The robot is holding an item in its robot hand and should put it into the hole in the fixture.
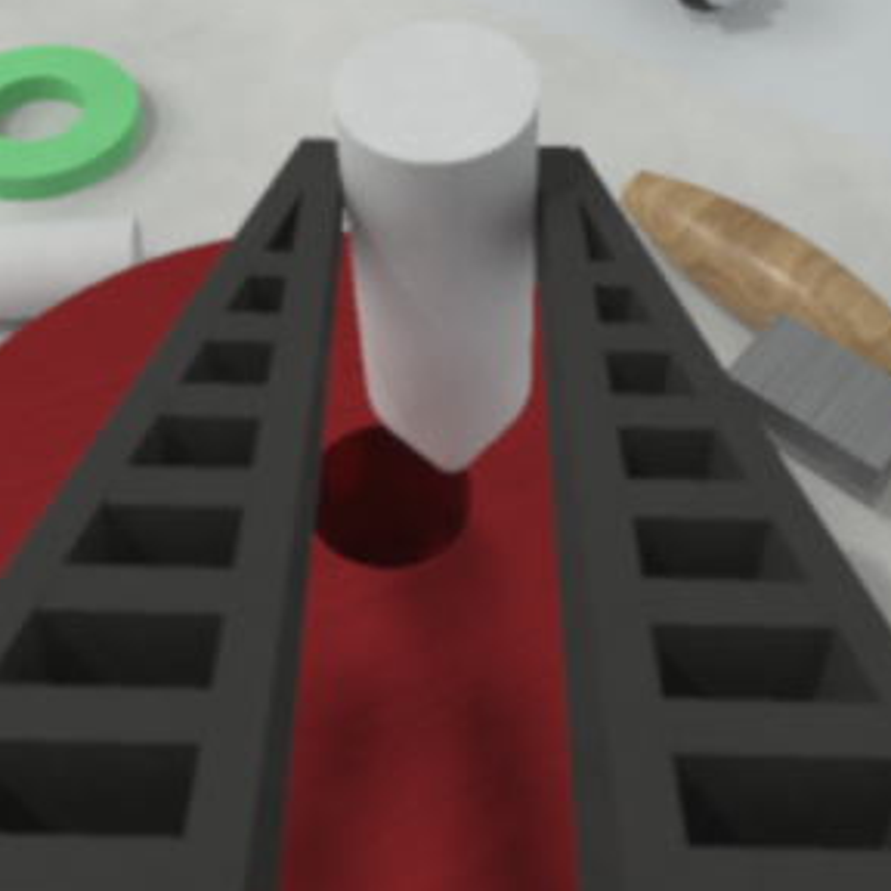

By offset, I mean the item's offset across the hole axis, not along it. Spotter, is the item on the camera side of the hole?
No

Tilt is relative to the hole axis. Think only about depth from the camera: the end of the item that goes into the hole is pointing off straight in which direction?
Away from the camera

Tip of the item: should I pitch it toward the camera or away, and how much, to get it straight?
Toward, 3.6°

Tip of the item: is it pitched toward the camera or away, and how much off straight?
Away, 3.6°

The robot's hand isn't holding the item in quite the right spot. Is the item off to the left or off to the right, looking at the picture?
It's off to the right.

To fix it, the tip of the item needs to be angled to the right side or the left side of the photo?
It needs to be angled to the left side.

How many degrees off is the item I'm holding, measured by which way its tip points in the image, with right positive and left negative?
3.4°

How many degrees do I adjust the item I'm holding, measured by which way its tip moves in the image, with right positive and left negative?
-3.4°
